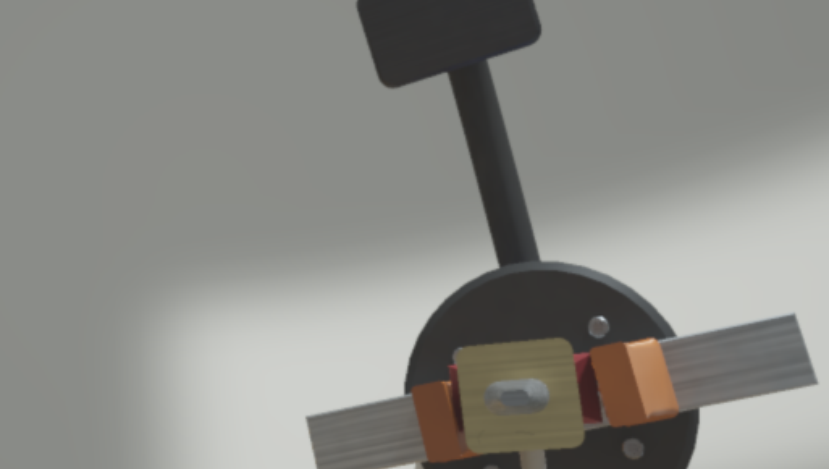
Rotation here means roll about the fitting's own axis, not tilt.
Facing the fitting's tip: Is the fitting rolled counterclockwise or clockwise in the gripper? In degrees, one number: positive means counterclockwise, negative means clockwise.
-7
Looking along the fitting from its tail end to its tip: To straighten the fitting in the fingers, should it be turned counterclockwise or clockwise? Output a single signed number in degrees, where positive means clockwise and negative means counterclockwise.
7
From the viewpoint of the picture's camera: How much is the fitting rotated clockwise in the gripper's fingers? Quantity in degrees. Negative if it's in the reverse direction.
7
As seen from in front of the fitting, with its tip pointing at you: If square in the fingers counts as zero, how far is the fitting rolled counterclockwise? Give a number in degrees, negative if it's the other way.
-7
